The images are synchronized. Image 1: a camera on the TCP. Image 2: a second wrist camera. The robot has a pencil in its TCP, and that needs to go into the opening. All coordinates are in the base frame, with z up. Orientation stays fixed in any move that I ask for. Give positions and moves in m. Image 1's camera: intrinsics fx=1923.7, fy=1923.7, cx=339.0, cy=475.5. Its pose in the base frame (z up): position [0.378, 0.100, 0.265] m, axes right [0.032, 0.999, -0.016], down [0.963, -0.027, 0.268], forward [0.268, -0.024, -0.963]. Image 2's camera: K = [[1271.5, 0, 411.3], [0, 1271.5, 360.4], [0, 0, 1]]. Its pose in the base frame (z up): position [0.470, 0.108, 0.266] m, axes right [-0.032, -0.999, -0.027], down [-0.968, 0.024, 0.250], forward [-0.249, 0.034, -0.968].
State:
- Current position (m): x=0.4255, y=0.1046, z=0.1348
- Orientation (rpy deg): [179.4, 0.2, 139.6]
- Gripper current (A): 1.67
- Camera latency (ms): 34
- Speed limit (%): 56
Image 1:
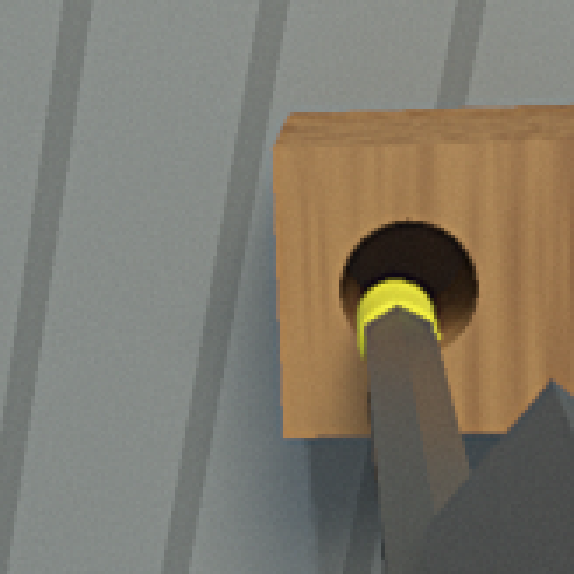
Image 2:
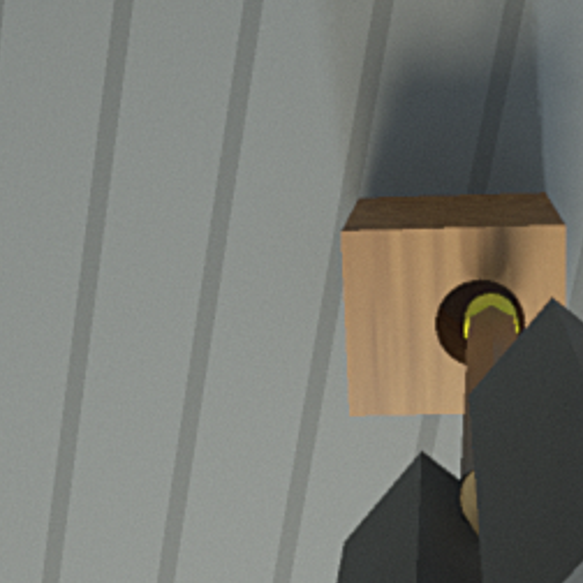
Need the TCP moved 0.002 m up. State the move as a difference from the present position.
x=0.0000, y=0.0000, z=0.0020
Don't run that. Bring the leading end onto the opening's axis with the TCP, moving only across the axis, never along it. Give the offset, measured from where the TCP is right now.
x=-0.0023, y=0.0018, z=0.0000
